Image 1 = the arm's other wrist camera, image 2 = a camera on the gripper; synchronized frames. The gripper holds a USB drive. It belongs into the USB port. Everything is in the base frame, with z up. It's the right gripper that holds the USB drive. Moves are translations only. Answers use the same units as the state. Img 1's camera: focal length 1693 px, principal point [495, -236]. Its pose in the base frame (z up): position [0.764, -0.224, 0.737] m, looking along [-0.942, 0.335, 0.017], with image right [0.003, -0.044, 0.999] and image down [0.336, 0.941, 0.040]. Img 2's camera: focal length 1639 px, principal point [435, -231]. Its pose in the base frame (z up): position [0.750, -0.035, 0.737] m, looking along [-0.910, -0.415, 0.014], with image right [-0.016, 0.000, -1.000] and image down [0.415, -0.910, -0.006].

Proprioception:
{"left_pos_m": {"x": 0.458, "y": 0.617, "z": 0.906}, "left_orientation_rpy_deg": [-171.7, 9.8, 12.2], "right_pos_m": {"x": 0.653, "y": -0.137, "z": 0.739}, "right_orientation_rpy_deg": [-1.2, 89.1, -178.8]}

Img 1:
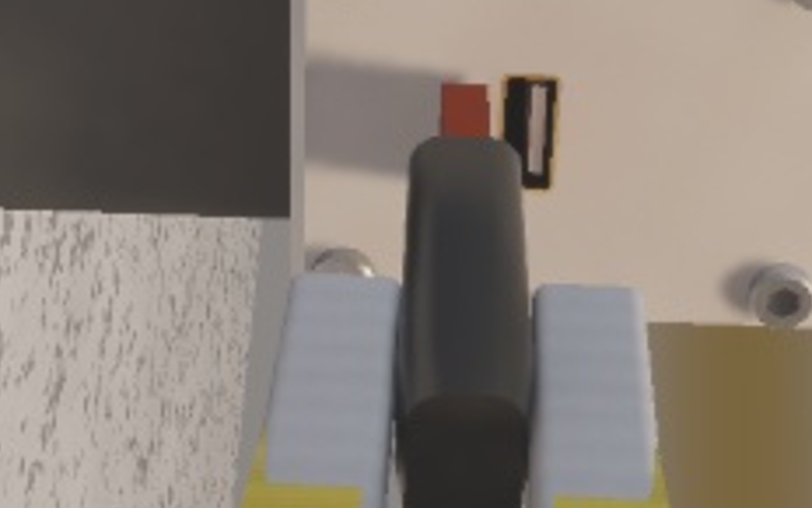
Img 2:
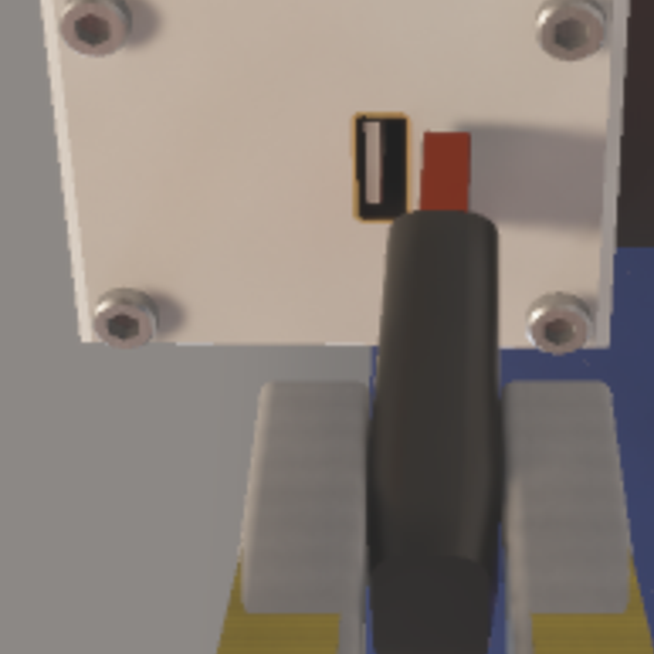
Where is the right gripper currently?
{"x": 0.653, "y": -0.137, "z": 0.739}
